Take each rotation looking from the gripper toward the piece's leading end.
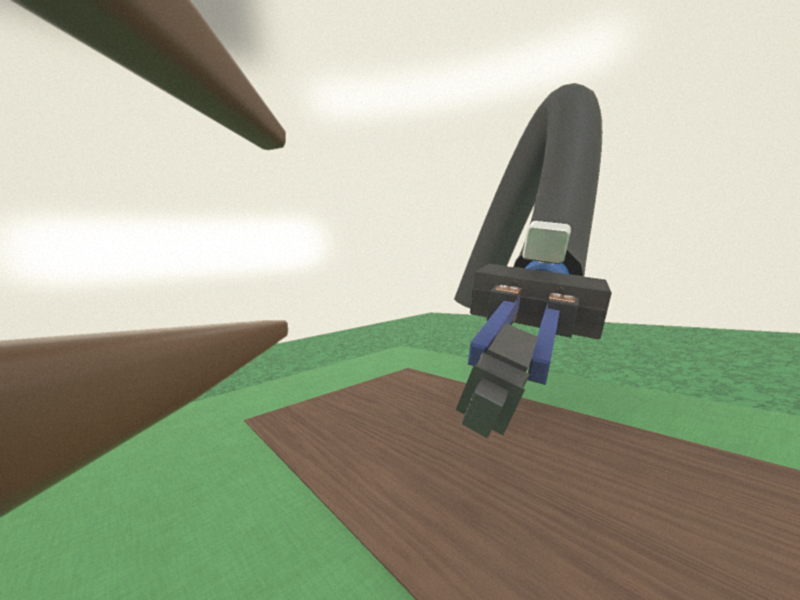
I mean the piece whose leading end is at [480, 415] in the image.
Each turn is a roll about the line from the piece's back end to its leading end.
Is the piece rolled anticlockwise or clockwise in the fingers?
anticlockwise

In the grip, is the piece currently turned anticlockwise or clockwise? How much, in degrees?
13° anticlockwise
